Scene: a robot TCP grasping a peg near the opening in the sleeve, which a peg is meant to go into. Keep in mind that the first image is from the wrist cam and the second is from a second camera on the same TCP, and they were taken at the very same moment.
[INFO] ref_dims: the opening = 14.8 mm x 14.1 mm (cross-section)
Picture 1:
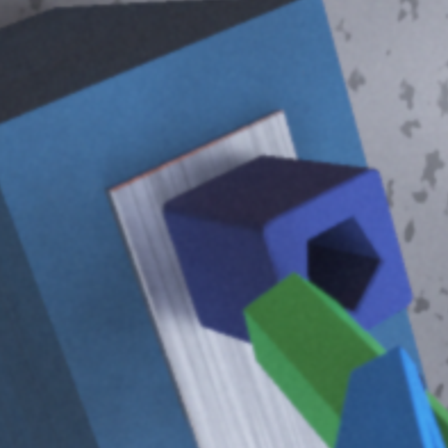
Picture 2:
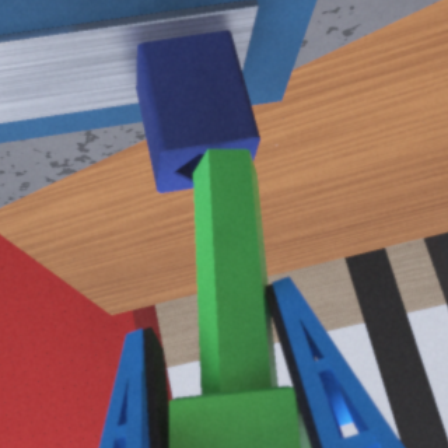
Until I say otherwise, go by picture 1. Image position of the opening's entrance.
[343, 265]
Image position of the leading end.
[288, 319]
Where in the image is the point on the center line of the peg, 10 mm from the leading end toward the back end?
[318, 352]
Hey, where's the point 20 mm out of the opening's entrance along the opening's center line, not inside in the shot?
[430, 286]
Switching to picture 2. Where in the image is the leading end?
[226, 167]
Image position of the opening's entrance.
[206, 167]
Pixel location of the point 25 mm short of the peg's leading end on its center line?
[232, 264]
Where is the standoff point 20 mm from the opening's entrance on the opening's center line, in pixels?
[225, 244]
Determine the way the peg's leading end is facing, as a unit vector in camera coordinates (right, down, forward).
[0.04, -0.79, 0.62]
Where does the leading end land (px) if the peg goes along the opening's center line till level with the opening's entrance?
[217, 133]
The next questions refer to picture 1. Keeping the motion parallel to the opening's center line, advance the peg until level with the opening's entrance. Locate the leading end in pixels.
[254, 309]
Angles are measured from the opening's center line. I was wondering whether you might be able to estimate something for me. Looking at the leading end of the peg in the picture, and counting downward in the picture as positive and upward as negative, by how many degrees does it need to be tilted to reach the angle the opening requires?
+17°
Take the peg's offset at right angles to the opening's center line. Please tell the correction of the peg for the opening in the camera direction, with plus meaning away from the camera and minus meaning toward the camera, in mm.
+13.7 mm
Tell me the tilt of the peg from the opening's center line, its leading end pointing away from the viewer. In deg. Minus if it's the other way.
4
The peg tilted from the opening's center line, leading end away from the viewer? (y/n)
yes
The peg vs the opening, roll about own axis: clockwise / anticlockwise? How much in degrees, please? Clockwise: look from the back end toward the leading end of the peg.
18 deg anticlockwise
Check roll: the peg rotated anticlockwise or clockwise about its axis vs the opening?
anticlockwise
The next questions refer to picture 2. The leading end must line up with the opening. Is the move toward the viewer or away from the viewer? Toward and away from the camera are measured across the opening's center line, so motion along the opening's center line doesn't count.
away
